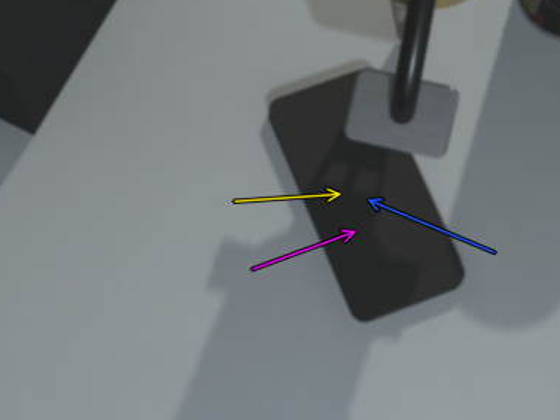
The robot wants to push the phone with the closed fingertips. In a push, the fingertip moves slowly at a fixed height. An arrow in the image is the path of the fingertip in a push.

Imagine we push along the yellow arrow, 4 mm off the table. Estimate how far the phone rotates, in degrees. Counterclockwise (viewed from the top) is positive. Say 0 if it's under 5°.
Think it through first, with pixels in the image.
The push goes from [234, 201] to [339, 194].
In the image, it goes mostly right.
The center of mass is at [364, 191].
The push's line passes through the center of mass.
Pushing right, through the center of mass, slides it with almost no turn.
Answer: 0
